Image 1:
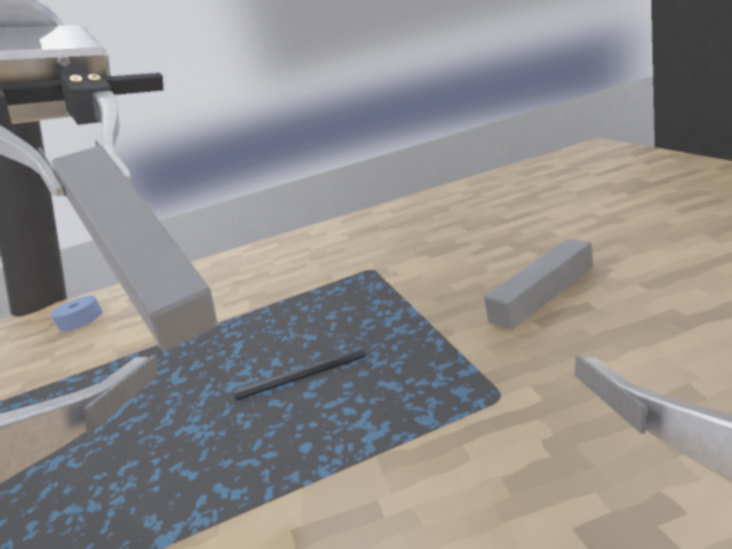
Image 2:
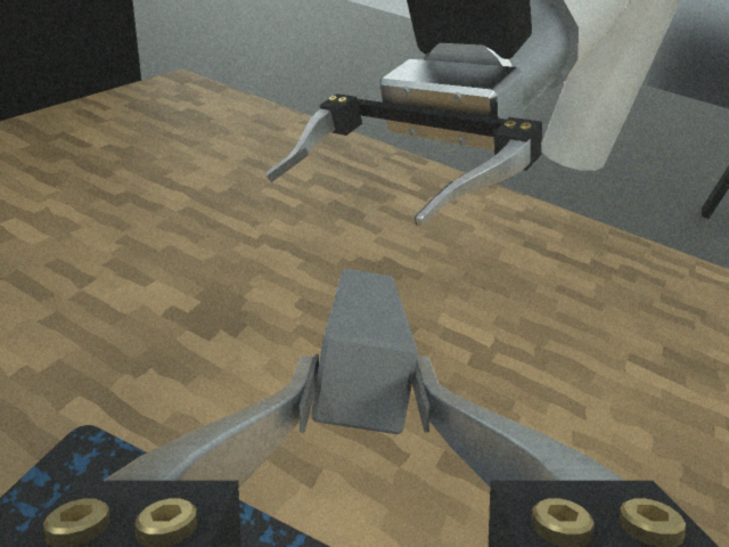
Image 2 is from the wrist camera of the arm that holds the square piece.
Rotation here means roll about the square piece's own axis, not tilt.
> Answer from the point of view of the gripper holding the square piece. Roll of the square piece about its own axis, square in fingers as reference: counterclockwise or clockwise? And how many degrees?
9° clockwise

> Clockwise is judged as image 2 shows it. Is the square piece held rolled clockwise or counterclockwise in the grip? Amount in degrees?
9° clockwise

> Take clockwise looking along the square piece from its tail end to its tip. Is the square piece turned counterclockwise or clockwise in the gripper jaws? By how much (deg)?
9° clockwise
